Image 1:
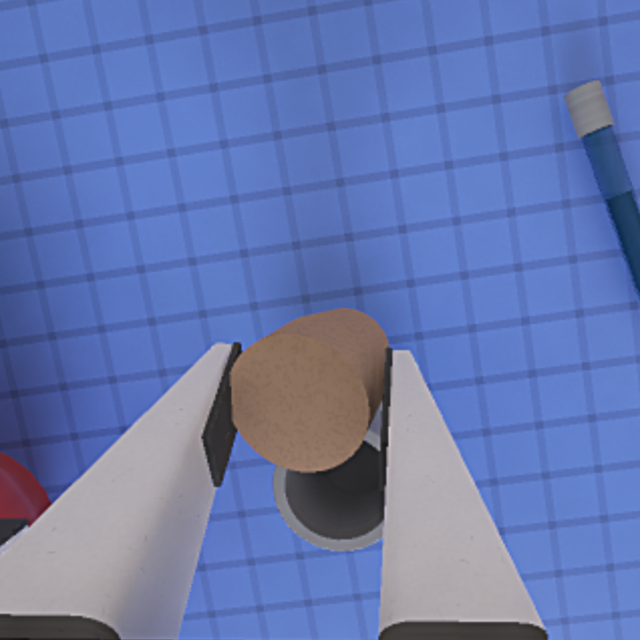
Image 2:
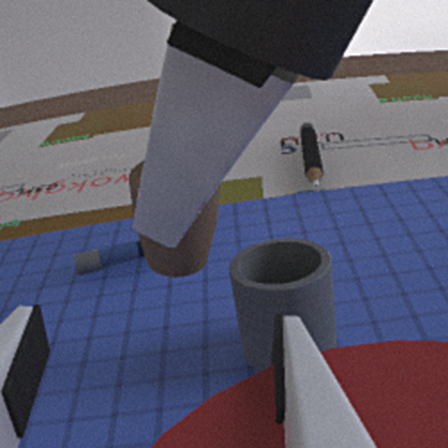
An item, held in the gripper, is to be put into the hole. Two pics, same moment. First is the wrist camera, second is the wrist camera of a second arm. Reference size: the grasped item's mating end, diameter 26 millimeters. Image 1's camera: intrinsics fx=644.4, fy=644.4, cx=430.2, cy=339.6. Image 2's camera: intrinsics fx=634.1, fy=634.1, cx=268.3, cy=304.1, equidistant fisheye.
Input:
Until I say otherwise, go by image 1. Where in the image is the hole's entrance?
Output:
(339, 487)
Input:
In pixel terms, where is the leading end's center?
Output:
(347, 350)
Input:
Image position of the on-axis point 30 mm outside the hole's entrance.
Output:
(310, 542)
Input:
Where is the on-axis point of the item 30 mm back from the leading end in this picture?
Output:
(299, 402)
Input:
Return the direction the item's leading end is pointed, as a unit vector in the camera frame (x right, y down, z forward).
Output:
[0.18, -0.31, 0.93]
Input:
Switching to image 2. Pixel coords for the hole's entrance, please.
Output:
(279, 261)
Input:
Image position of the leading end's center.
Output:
(177, 257)
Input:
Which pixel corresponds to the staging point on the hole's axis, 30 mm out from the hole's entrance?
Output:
(269, 174)
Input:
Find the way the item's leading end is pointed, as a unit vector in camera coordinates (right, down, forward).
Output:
[-0.06, 0.74, 0.67]
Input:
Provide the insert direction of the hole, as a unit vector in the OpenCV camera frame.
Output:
[0.11, 0.83, 0.55]
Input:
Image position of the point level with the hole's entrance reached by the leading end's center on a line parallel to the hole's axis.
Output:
(178, 264)
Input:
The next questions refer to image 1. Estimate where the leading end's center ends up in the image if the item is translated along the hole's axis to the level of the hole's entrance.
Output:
(349, 348)
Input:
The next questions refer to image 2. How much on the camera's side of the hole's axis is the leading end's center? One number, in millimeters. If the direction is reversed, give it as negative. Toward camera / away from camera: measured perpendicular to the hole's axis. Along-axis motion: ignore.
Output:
-9.6
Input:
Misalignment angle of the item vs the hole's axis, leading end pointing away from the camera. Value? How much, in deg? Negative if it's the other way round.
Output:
10
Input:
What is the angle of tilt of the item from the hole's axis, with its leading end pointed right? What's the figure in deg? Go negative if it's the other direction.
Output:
-9
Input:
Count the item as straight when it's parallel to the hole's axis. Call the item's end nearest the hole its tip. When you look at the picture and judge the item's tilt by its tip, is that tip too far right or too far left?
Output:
The tip is too far left.
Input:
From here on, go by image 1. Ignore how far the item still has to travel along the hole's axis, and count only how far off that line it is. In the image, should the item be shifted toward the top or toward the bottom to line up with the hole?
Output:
Toward the bottom
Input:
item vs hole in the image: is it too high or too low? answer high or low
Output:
high
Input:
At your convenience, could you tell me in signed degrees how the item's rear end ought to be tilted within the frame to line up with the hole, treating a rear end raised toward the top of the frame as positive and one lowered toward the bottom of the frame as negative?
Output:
+11°
